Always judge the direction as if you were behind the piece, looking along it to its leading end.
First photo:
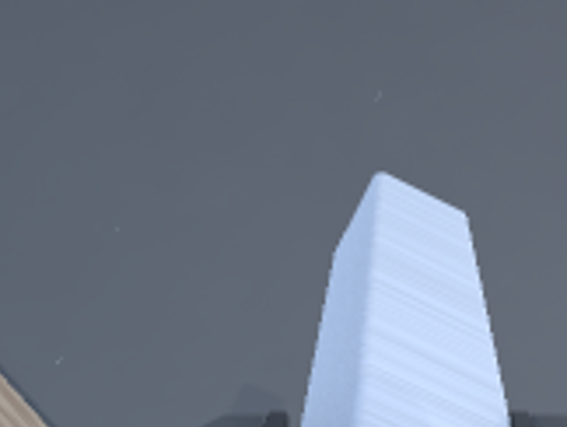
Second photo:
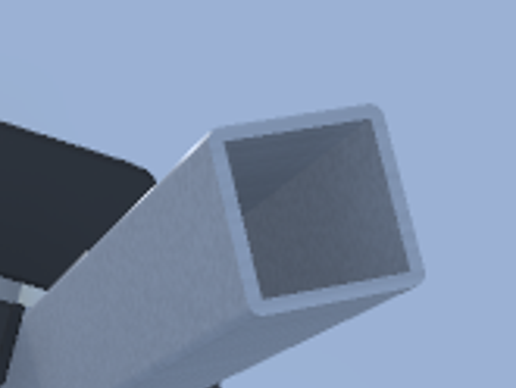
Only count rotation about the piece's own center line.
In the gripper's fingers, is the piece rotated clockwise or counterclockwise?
Clockwise
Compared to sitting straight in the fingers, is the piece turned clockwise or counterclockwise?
Clockwise
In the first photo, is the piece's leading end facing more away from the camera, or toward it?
Away
